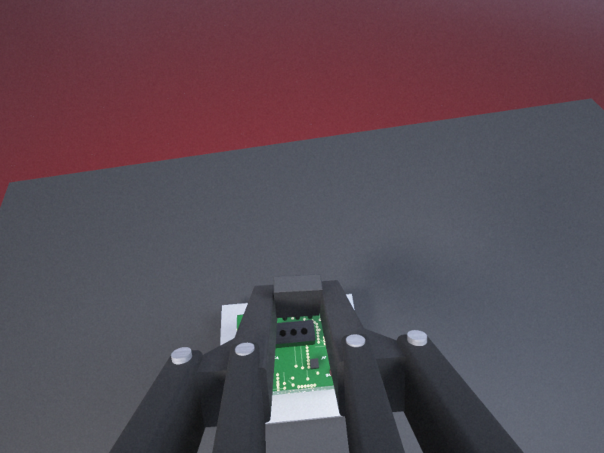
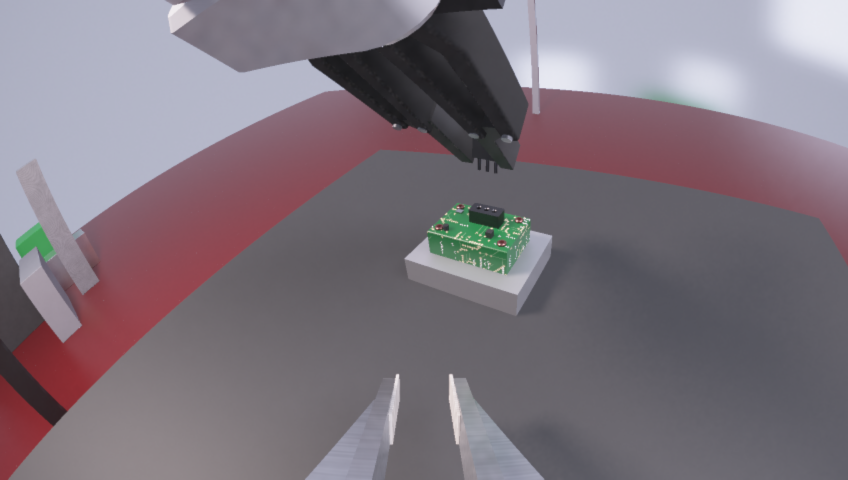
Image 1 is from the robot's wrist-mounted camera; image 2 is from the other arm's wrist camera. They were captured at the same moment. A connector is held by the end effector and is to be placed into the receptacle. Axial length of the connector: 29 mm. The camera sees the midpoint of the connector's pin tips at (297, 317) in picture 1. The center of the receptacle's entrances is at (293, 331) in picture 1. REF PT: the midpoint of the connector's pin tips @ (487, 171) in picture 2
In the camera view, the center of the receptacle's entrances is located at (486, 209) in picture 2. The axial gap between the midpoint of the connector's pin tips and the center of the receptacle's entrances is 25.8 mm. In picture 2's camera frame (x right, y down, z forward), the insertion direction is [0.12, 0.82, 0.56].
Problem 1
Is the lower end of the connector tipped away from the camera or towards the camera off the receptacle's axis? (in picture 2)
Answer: Towards
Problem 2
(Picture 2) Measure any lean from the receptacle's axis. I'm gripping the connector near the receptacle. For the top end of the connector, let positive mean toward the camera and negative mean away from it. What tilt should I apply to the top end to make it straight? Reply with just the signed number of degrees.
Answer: 5
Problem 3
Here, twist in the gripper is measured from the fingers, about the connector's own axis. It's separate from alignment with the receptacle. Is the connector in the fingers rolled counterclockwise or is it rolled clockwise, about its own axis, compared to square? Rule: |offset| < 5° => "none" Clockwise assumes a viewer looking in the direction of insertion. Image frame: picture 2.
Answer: none
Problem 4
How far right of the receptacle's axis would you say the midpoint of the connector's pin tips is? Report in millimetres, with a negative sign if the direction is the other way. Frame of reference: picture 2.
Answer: +2
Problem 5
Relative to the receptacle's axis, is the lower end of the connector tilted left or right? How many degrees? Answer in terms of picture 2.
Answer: 5° left
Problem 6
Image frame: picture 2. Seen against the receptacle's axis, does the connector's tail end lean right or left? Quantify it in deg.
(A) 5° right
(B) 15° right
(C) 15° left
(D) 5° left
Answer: A
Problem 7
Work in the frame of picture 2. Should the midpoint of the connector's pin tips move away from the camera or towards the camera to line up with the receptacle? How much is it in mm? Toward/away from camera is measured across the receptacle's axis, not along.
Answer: 2 mm away
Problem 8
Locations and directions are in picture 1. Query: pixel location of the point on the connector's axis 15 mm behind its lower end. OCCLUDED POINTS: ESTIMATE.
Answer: (297, 300)
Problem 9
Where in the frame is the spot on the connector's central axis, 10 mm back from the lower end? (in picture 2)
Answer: (487, 154)
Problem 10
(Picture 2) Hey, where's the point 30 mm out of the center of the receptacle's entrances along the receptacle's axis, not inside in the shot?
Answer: (484, 162)
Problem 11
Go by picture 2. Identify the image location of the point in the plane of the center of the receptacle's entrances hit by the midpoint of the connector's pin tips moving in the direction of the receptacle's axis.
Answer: (489, 211)
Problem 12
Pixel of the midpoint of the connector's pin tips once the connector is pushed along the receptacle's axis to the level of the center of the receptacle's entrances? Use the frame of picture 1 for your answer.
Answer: (298, 334)
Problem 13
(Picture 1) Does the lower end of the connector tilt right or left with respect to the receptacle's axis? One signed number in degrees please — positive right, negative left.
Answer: -1
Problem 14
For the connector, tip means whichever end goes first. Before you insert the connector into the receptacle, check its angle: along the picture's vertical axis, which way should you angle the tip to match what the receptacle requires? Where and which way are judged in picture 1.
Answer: Up
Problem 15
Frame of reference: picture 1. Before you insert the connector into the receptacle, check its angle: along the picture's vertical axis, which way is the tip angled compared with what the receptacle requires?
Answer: Down
